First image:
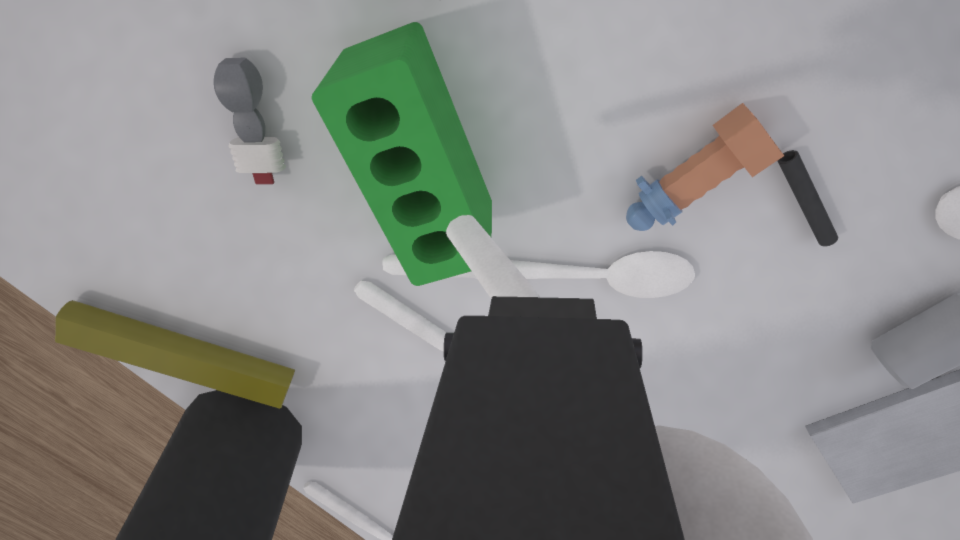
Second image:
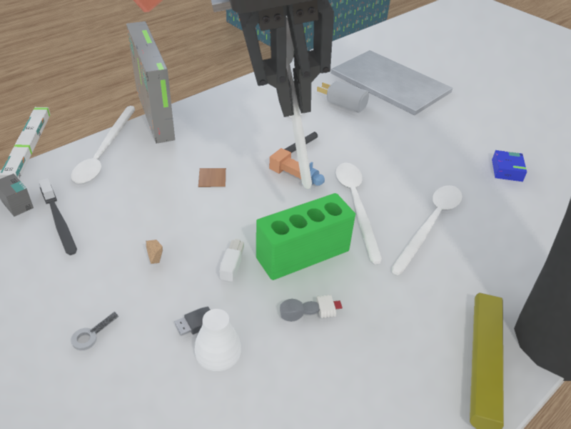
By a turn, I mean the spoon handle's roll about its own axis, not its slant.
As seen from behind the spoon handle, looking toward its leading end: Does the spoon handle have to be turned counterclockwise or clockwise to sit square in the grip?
clockwise

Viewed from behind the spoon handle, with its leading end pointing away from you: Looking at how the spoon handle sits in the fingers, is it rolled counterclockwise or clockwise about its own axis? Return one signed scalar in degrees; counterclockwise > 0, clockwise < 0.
24

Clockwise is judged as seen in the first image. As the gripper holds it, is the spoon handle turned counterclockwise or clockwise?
counterclockwise

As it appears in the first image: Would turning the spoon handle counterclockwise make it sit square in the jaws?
no
